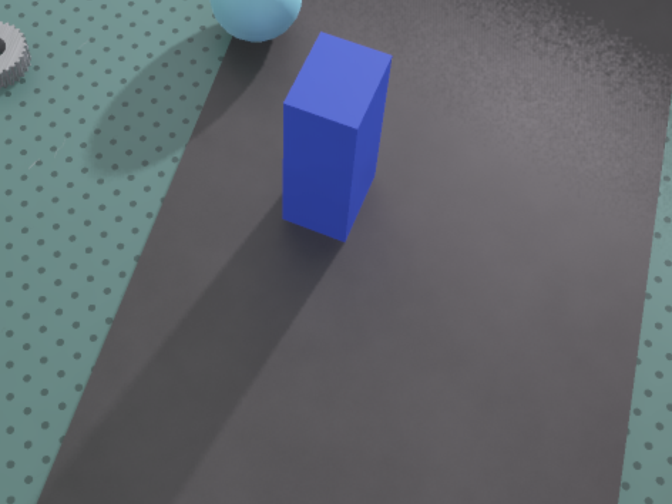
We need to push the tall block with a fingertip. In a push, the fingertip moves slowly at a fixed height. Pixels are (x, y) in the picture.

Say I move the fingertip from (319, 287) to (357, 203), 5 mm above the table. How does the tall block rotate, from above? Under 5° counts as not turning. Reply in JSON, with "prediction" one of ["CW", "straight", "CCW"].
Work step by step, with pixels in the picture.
In the picture, it goes mostly up.
The center of mass is at (333, 142). Projected to the push's height, it's at (329, 190).
The push's line passes right of the center of mass.
Pushing up, right of the center of mass, turns it counterclockwise.
Answer: {"prediction": "CCW"}
